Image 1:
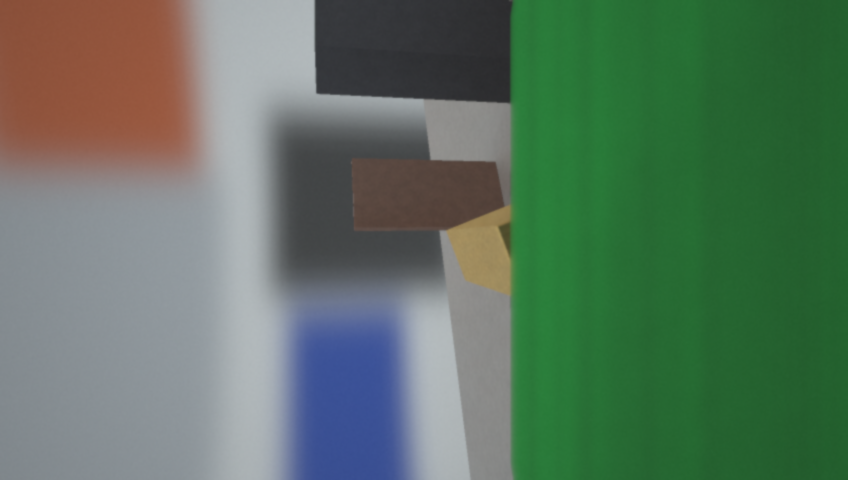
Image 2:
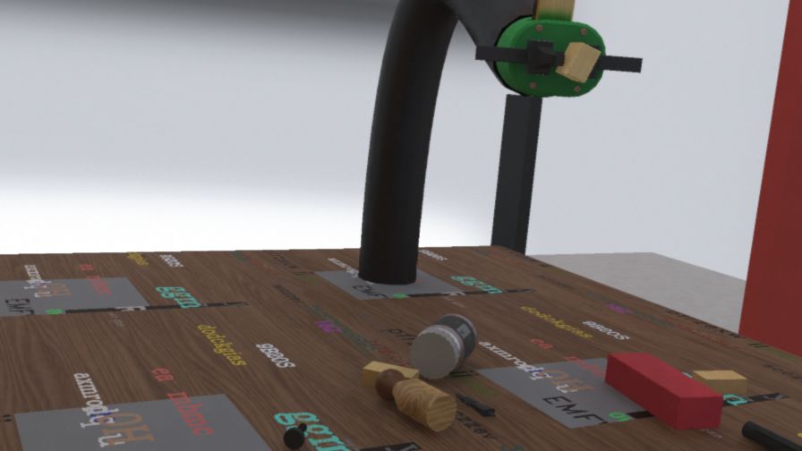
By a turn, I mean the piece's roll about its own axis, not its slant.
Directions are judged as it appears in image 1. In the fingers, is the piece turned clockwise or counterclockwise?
Counterclockwise

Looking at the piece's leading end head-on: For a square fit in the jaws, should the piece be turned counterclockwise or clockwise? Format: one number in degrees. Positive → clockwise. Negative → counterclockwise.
-22

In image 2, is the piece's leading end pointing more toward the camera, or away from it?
Toward
